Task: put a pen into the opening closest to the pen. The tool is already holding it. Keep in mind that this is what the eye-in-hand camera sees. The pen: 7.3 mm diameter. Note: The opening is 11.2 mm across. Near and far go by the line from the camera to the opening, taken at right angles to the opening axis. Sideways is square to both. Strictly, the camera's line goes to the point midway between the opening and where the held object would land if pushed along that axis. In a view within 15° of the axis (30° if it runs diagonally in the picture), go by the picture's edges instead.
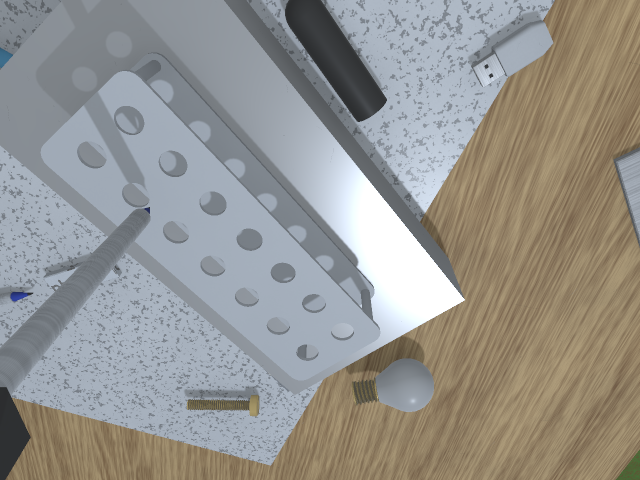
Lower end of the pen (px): (149, 207)
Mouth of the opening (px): (135, 195)
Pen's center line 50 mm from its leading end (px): (111, 251)
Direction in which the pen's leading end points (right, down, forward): [-0.10, -0.34, 0.94]
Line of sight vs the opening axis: 33°
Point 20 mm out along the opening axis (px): (118, 218)
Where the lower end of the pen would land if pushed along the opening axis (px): (151, 205)
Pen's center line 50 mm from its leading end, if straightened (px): (101, 279)
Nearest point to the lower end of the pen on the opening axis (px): (134, 197)

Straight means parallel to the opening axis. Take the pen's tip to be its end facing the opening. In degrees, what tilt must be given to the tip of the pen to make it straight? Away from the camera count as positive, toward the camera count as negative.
-12°
